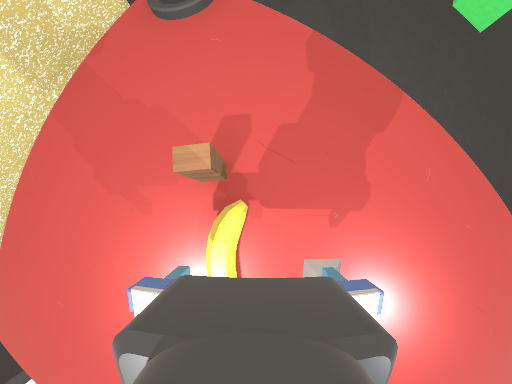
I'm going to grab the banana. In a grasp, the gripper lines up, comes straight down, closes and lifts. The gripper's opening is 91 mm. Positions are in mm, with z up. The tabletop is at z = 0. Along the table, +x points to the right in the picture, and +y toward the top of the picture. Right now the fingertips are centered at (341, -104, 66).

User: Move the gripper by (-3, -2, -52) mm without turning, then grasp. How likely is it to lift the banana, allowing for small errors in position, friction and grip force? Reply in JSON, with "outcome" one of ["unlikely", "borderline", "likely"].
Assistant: {"outcome": "borderline"}

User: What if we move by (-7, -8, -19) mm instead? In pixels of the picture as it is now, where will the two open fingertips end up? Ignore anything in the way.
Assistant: (188, 275) and (305, 277)

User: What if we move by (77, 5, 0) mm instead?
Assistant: (302, 267) and (412, 259)

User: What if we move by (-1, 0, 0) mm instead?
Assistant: (189, 273) and (320, 275)

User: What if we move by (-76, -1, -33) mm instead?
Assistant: (121, 257) and (218, 265)

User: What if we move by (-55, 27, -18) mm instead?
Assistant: (130, 229) and (242, 234)

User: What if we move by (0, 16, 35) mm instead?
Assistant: (172, 265) and (339, 267)

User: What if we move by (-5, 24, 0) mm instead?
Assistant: (182, 240) and (316, 242)

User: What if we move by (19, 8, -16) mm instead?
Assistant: (220, 258) and (340, 257)
